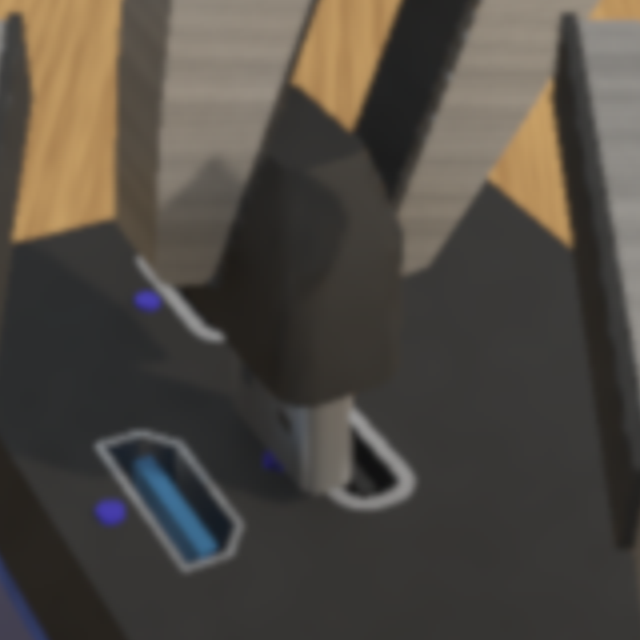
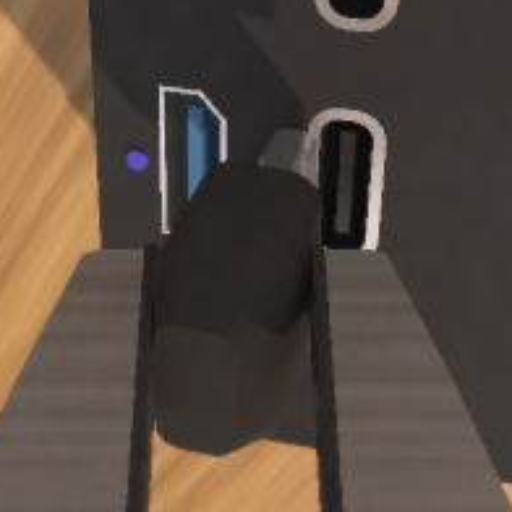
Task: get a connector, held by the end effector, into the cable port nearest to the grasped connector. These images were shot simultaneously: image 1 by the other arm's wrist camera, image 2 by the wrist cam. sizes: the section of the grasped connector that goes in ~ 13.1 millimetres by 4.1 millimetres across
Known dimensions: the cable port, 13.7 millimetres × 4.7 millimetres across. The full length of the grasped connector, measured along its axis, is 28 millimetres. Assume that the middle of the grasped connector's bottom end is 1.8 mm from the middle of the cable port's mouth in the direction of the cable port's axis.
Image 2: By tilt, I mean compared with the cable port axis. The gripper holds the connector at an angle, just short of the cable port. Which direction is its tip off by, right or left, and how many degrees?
Right, 3 degrees
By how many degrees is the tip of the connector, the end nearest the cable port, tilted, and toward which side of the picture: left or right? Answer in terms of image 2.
3° to the right
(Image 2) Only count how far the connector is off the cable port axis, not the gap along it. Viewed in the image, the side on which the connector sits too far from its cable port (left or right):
Left
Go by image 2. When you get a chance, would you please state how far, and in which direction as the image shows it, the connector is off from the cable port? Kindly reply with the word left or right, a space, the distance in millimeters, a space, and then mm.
left 4.0 mm
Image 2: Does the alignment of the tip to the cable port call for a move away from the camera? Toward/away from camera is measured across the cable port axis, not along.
no
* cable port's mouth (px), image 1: (335, 443)
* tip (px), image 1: (290, 440)
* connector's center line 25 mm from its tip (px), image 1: (289, 156)
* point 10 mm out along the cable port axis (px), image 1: (342, 335)
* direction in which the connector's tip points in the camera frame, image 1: [0.00, 0.88, 0.47]
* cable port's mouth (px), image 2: (343, 188)
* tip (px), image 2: (292, 193)
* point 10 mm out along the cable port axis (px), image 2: (321, 252)
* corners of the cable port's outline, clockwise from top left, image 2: (321, 116), (375, 124), (364, 255), (314, 248)
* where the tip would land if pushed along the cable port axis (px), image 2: (297, 182)
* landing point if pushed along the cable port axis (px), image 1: (289, 459)
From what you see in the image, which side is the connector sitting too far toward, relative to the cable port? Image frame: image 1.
The left
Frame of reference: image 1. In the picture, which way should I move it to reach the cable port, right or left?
right
